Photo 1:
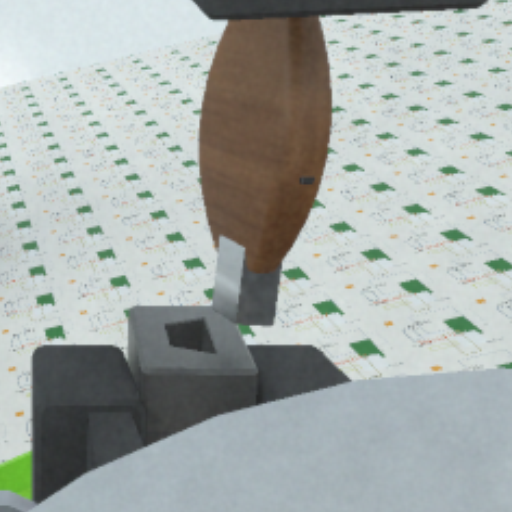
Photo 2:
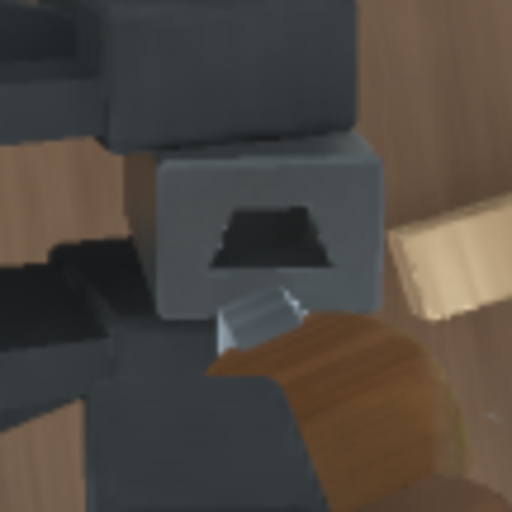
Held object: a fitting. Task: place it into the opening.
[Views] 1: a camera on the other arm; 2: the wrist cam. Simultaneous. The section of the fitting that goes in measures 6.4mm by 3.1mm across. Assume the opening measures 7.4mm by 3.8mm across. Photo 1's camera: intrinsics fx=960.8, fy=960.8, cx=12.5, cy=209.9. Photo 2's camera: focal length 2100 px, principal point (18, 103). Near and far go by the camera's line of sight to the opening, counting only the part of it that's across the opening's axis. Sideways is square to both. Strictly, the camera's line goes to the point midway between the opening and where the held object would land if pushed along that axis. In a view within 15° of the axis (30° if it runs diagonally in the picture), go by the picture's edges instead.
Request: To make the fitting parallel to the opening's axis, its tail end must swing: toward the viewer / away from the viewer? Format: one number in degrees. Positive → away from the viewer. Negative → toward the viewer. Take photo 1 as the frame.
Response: -4
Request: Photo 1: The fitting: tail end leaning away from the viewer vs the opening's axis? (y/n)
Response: yes
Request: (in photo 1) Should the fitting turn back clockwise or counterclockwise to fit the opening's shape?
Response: clockwise
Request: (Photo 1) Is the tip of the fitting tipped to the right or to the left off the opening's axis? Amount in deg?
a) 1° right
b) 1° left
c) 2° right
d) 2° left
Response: d
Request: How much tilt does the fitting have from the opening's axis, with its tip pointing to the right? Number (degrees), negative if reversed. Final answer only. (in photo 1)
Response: -2
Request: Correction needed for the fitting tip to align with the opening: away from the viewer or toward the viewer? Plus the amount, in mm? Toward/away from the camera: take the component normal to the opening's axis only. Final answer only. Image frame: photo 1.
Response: away, 0.5 mm
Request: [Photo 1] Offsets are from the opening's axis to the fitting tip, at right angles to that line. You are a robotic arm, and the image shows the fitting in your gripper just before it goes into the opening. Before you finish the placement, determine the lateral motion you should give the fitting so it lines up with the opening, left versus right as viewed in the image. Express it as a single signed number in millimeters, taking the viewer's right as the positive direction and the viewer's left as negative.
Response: -4.2 mm
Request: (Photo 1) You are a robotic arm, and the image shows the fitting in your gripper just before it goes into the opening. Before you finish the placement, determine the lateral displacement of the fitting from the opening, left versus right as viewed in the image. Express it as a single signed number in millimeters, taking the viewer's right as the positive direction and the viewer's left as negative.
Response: +4.2 mm
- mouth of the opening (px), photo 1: (189, 334)
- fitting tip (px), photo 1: (238, 315)
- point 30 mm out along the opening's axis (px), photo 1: (209, 3)
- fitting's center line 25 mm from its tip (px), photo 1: (272, 33)
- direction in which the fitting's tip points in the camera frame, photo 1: [-0.05, 0.96, 0.27]
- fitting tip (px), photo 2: (256, 316)
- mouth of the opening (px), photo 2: (271, 239)
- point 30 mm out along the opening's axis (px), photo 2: (373, 414)
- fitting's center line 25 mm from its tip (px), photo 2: (364, 502)
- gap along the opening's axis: 2.6 mm
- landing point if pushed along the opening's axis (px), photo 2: (249, 303)
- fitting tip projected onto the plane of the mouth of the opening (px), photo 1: (236, 341)
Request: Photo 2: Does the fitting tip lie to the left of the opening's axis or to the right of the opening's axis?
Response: left
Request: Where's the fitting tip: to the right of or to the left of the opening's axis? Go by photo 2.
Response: left
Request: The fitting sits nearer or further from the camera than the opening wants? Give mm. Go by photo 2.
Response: Further, 3.0 mm.
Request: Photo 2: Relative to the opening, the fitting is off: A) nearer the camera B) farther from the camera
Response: B
